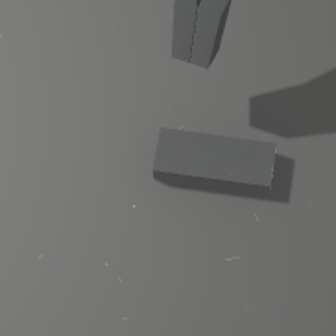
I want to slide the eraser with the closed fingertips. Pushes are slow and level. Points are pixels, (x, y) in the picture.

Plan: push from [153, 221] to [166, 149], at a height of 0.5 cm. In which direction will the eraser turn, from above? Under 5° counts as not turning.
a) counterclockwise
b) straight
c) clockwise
c

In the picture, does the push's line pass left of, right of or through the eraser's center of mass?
Left of it

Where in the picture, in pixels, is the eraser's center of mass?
[214, 161]

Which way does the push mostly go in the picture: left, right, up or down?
up
